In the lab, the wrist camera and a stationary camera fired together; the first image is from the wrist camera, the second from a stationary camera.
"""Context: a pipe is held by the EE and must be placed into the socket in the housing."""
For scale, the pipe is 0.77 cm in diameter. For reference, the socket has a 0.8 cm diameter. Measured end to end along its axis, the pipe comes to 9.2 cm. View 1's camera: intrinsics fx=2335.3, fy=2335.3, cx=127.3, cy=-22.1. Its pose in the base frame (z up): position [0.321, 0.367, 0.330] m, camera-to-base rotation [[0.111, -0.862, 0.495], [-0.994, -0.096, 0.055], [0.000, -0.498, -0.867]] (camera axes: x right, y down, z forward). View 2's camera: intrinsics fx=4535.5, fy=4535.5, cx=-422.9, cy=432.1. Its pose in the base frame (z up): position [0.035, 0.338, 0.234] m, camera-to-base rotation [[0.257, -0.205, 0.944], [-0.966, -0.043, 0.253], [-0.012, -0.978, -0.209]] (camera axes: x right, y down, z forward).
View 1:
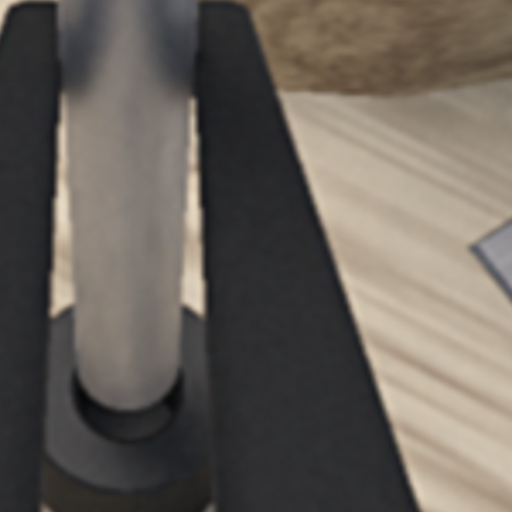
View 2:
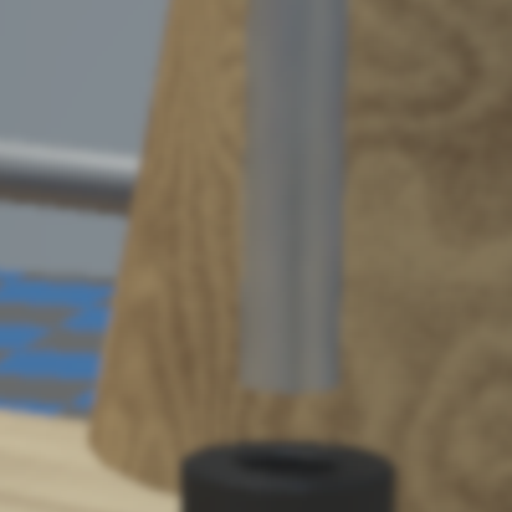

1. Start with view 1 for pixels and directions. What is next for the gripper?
It's lined up and straight, so guide it straight in.
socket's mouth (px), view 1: (127, 388)
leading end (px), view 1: (127, 360)
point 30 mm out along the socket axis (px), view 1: (127, 232)
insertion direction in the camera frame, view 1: [0.00, 0.50, 0.87]
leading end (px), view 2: (289, 383)
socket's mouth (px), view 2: (287, 461)
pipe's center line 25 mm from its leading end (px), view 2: (296, 64)
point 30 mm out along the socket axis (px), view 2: (296, 80)
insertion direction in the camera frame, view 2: [0.01, 0.98, 0.21]
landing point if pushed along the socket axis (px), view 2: (288, 461)
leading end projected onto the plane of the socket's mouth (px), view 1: (127, 389)
